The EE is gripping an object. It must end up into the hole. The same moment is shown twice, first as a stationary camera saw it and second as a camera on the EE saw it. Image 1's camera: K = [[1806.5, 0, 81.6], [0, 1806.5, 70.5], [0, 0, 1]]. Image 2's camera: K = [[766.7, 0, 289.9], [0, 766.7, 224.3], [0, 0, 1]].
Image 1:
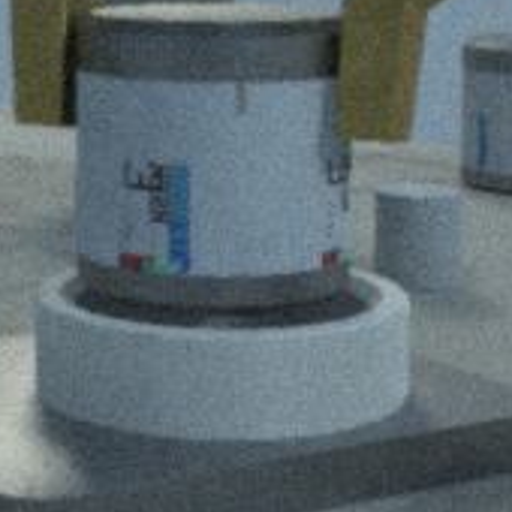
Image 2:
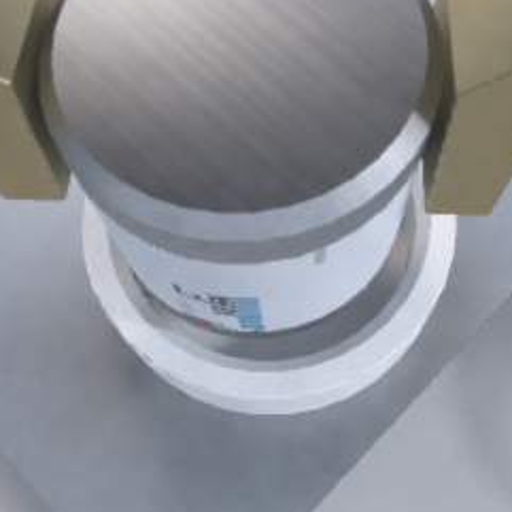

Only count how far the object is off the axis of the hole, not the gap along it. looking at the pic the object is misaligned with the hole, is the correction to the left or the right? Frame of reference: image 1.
to the right

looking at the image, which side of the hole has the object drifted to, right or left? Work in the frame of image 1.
left

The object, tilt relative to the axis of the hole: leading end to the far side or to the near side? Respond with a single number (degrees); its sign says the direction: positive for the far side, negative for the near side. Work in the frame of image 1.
0

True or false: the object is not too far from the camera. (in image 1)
False

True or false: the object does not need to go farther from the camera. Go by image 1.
True

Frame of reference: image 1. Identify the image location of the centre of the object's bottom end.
[212, 287]

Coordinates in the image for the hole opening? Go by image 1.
[220, 290]

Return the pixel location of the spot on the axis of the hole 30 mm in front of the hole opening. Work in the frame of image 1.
[221, 95]

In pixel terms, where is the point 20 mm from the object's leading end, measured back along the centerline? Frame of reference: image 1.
[213, 158]

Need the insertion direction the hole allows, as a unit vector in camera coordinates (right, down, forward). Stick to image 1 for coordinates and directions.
[0.00, 0.99, 0.10]

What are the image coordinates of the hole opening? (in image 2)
[268, 210]

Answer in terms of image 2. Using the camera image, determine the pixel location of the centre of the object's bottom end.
[259, 207]

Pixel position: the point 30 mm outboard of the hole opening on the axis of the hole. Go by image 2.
[258, 109]

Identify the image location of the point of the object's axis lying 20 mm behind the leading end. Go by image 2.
[252, 145]

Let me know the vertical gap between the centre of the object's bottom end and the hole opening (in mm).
0.2 mm

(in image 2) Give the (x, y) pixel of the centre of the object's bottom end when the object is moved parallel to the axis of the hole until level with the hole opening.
[259, 207]

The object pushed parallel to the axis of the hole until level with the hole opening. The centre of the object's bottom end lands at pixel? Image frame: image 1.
[212, 289]
